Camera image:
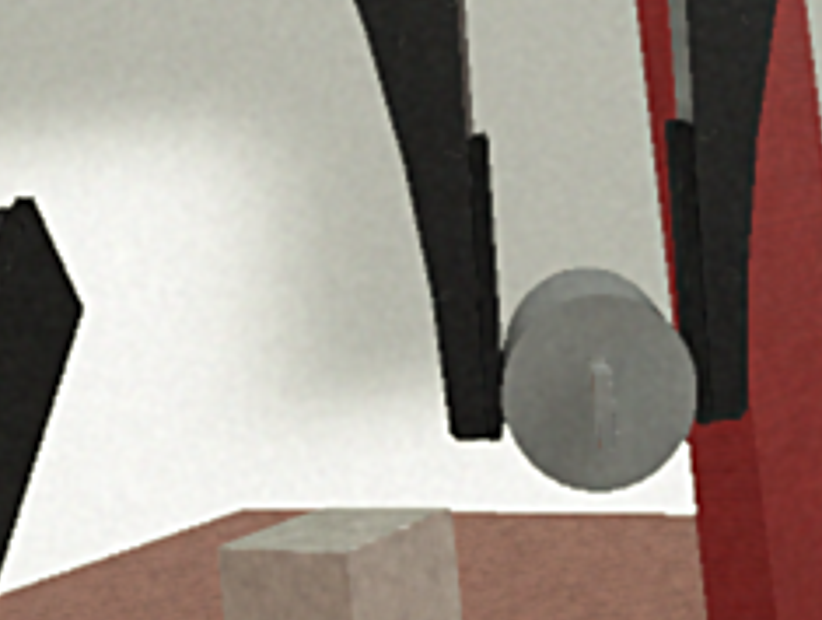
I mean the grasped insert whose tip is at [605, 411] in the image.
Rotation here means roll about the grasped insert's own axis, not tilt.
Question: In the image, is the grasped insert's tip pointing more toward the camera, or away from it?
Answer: Toward
